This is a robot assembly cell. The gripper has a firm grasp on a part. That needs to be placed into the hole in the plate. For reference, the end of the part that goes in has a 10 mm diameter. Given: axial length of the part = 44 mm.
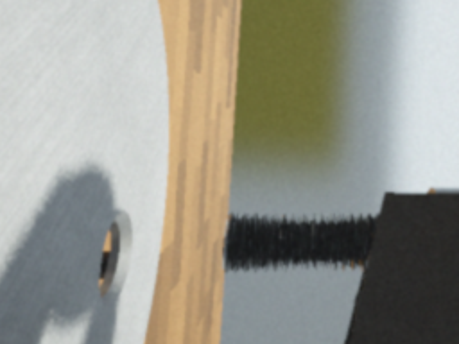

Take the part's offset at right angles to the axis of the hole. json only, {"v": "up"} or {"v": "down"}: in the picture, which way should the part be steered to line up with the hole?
{"v": "down"}
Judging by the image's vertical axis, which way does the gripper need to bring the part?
Down
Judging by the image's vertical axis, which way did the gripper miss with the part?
Up
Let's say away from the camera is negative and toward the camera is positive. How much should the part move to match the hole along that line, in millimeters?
+2.8 mm
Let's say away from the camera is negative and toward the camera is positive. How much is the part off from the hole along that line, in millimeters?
-2.8 mm
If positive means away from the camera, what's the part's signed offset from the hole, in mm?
+2.8 mm
